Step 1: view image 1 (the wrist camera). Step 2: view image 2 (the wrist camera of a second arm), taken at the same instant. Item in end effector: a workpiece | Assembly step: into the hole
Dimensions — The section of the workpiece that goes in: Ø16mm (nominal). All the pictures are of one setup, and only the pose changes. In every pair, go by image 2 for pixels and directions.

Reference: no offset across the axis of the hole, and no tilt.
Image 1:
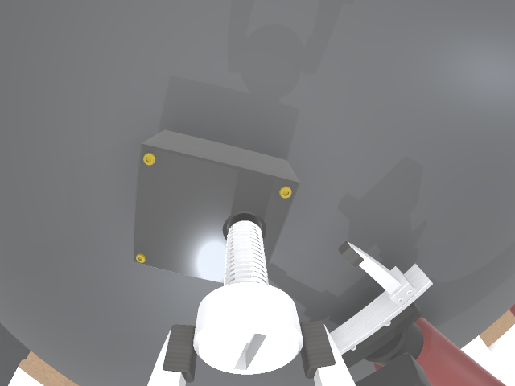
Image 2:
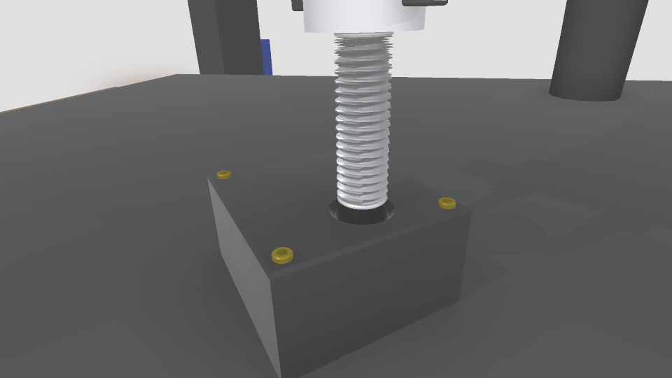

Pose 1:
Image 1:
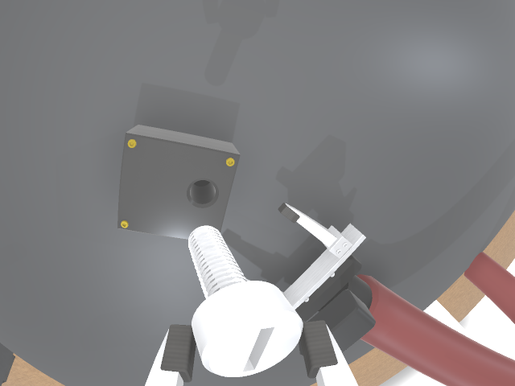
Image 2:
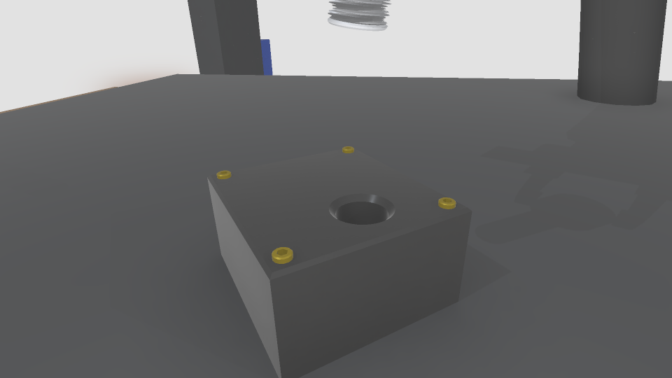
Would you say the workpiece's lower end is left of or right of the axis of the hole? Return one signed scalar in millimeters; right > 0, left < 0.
-1.7
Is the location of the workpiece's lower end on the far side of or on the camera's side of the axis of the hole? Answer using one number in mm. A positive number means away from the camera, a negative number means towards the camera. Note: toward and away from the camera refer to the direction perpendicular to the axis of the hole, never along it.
0.6
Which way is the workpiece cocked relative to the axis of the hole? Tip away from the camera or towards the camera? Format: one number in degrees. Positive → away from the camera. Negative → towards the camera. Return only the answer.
5.6

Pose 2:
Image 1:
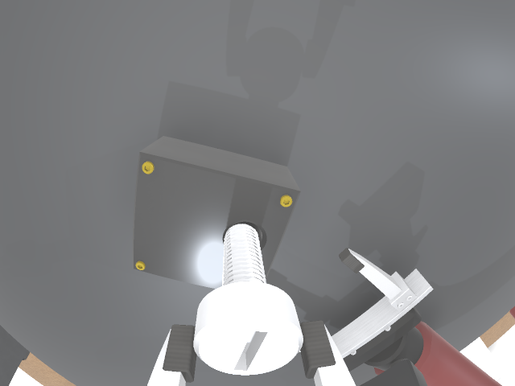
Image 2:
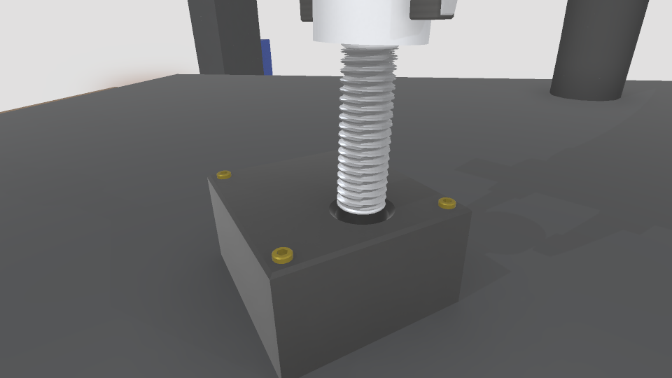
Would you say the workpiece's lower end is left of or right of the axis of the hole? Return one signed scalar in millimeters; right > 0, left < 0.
-0.4
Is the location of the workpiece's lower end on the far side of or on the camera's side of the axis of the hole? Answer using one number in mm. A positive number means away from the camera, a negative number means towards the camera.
1.9
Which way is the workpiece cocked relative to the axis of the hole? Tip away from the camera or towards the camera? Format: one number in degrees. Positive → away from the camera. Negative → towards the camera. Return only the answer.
-0.4
